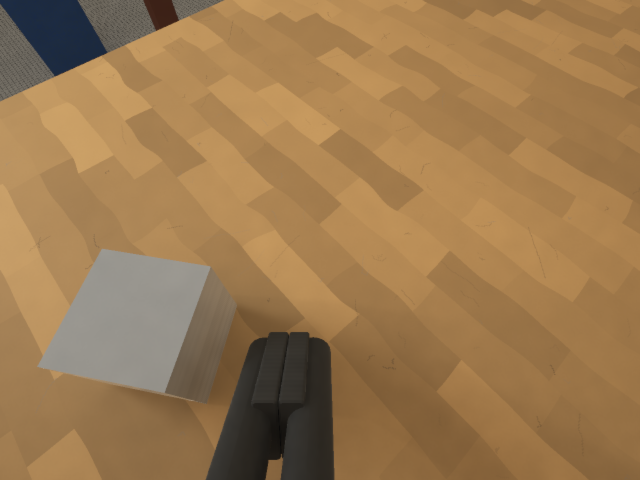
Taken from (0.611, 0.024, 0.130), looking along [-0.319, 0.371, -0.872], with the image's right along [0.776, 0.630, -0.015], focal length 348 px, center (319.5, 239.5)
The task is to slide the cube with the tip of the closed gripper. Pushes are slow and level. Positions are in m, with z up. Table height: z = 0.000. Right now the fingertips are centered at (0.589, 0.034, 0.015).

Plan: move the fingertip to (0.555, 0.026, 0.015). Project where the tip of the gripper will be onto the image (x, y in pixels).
(200, 310)

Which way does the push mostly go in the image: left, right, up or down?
left

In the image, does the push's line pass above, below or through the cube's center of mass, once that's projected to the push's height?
Above it

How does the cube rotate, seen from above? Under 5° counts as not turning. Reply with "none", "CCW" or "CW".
CCW

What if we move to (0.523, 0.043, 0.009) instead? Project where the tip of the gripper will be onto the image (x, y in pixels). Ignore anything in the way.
(184, 234)

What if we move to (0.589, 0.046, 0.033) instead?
(312, 308)
